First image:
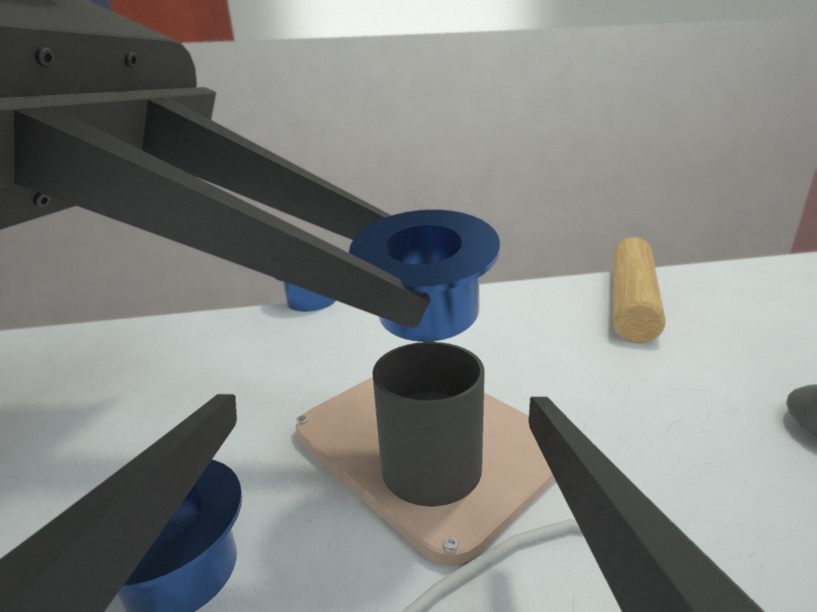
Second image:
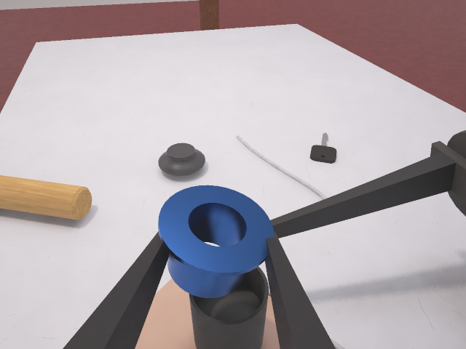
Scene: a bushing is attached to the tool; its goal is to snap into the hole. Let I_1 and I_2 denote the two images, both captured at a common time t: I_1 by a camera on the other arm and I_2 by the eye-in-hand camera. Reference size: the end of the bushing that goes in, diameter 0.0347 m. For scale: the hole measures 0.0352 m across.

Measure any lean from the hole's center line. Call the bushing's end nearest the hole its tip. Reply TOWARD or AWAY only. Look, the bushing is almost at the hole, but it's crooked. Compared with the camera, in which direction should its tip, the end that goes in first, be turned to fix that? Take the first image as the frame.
TOWARD

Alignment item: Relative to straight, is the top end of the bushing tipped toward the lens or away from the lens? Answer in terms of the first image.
The top end is tipped 12° toward the lens.

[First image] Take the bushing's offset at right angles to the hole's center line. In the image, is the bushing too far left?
No

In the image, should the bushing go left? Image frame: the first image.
Yes

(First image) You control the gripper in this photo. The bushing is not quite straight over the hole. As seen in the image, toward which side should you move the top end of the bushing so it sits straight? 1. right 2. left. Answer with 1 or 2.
1

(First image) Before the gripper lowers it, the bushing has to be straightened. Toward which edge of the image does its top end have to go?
Right

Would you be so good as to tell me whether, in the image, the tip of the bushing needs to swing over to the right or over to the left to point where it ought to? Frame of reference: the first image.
It needs to swing 2° over to the left.

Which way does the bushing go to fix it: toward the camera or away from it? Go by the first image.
Toward the camera, 9.7 mm.

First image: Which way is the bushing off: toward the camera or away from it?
Away from the camera, 9.7 mm.
